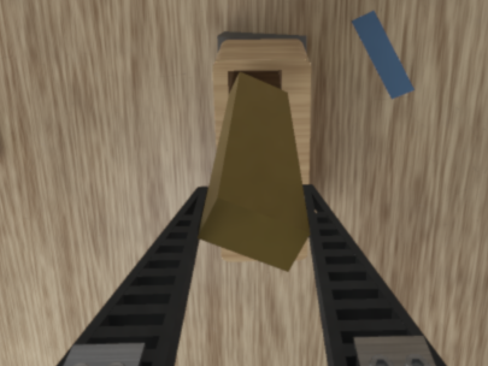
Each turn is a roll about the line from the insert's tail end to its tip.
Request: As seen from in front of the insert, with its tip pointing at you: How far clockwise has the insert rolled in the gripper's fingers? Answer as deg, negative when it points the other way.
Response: -25
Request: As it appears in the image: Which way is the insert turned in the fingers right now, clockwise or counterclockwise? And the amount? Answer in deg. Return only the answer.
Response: Clockwise, 25°
